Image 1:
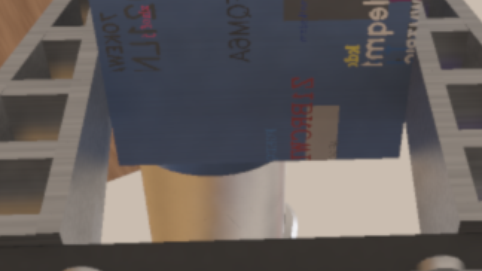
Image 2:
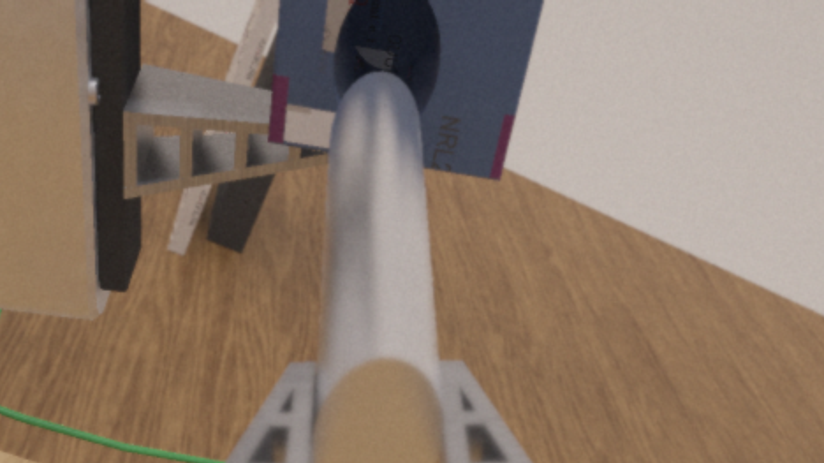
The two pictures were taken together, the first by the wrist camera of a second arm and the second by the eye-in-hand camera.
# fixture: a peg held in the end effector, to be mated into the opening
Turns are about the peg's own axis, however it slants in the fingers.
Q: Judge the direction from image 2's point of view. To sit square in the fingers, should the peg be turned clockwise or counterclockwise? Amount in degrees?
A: 7 degrees counterclockwise
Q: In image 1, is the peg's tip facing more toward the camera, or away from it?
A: Toward
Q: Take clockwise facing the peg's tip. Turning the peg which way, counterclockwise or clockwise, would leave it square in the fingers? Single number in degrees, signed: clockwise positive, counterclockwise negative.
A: 7
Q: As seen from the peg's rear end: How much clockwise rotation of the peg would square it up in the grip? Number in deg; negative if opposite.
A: -7
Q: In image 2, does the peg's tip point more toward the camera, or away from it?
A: Away
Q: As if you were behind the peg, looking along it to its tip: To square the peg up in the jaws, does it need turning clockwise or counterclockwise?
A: Counterclockwise
